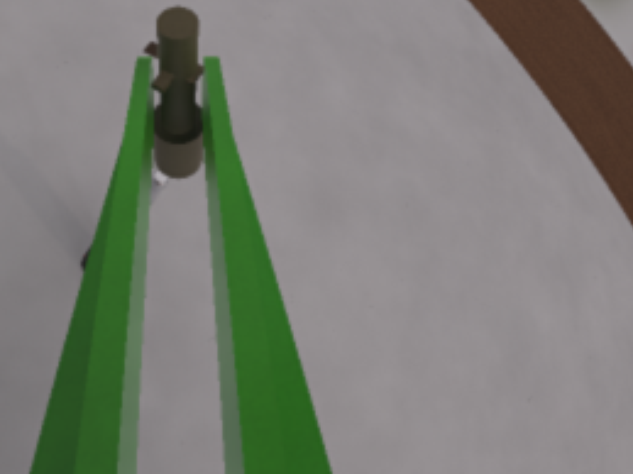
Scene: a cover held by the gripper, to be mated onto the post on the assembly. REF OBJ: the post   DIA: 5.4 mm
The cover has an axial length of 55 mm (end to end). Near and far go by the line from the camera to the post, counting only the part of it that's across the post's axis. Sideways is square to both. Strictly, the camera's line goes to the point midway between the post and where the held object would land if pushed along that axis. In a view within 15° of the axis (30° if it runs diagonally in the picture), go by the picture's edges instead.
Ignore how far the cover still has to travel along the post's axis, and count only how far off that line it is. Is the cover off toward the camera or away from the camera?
toward the camera

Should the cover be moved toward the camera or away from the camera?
away from the camera

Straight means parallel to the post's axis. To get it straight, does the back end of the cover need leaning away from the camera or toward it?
Away from the camera

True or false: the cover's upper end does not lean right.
true

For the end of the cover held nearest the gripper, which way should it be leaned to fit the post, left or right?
right

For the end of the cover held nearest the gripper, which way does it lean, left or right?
left
